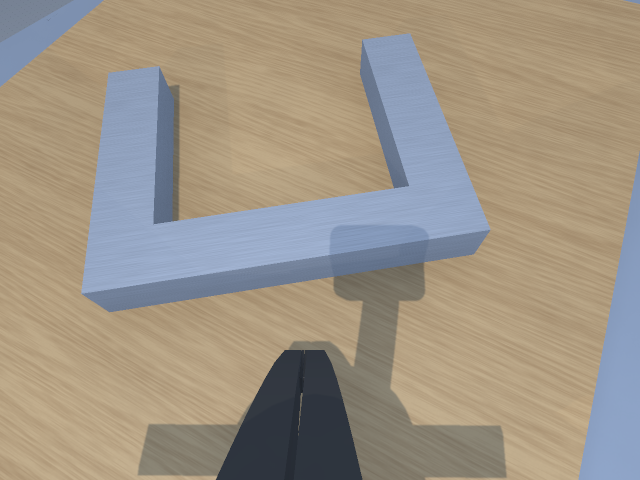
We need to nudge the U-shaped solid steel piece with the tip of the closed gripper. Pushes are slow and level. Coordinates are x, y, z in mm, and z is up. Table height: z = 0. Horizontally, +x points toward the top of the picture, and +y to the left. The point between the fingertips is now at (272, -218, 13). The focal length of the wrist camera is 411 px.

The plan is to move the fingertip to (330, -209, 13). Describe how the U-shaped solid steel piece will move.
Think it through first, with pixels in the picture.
The push goes from (305, 357) to (288, 220).
In the picture, it goes mostly up.
The center of mass is at (280, 181).
The push's line passes through the center of mass.
Pushing up, through the center of mass, slides it with almost no turn.
Answer: It slides along with almost no turn.
